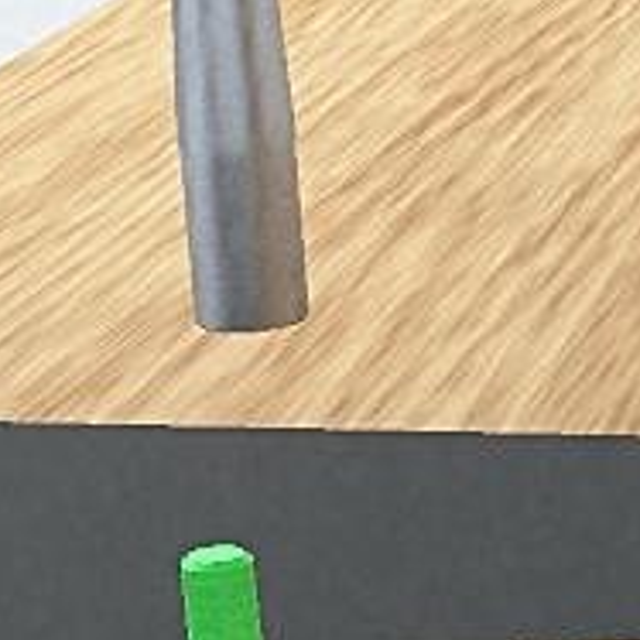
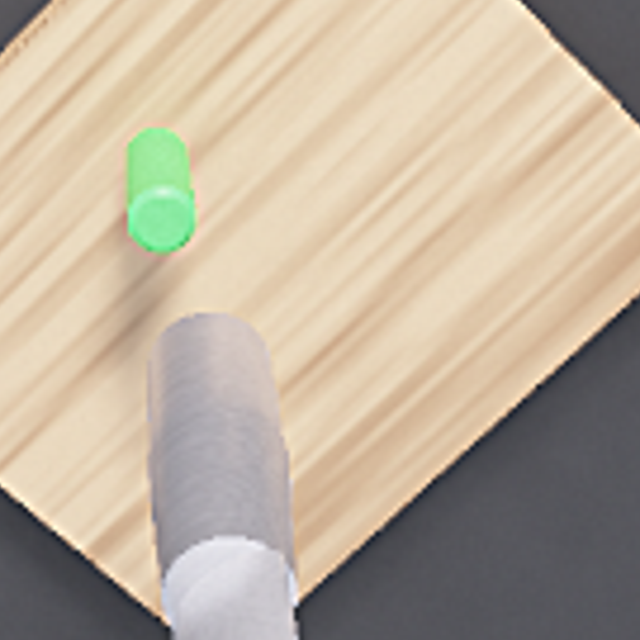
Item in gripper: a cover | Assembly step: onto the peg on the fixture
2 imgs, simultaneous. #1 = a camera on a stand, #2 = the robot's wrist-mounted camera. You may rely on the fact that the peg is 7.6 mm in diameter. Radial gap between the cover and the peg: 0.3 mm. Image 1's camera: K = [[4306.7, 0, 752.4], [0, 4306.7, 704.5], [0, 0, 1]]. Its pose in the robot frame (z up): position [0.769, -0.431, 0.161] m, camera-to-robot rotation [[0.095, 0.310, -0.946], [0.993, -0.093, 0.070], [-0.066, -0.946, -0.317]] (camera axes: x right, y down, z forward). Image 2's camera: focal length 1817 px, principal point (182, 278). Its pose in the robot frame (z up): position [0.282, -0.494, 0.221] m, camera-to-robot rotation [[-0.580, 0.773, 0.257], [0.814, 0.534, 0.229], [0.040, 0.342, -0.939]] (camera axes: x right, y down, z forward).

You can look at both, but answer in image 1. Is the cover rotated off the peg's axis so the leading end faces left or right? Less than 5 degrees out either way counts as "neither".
neither

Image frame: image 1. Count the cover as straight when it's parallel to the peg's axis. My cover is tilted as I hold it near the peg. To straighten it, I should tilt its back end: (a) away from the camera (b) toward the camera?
a

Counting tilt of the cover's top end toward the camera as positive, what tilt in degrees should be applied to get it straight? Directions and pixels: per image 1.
-3°

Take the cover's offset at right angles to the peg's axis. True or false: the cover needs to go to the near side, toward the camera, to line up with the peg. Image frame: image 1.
False

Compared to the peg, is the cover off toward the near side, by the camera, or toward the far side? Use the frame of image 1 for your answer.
Toward the near side, 3 mm.
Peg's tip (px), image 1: (215, 554)
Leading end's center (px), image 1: (252, 318)
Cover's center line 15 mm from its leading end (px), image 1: (240, 176)
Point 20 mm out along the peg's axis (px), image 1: (195, 370)
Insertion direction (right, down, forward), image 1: [0.07, 0.95, 0.32]
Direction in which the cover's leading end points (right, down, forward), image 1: [0.04, 0.93, 0.37]
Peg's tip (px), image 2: (162, 222)
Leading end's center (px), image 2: (209, 367)
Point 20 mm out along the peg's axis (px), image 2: (168, 287)
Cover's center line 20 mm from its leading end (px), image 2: (218, 470)
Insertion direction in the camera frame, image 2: [-0.04, -0.34, 0.94]
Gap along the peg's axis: 26 mm
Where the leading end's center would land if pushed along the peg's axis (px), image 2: (196, 275)
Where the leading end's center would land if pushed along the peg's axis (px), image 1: (277, 555)

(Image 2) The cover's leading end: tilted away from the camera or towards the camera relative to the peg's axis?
Towards

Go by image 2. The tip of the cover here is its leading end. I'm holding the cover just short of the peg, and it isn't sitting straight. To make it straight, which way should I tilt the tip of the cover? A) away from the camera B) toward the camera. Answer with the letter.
A
